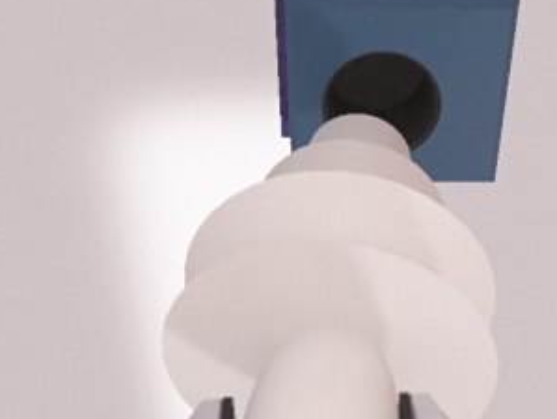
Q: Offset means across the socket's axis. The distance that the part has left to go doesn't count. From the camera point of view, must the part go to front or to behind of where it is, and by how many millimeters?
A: To front, 2.0 mm
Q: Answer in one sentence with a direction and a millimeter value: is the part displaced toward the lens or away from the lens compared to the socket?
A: It is displaced 2.0 mm away from the lens.
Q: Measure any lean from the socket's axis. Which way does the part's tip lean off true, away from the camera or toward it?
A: Toward
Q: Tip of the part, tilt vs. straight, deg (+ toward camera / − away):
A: 2.3°
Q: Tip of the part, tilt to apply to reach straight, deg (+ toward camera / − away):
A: -2.3°
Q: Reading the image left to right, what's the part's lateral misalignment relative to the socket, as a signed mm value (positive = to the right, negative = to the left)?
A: -5.1 mm
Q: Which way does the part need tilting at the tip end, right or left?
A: Left
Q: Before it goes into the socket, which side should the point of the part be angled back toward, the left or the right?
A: It should be angled back toward the left.
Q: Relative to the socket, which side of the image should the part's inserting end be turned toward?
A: Left
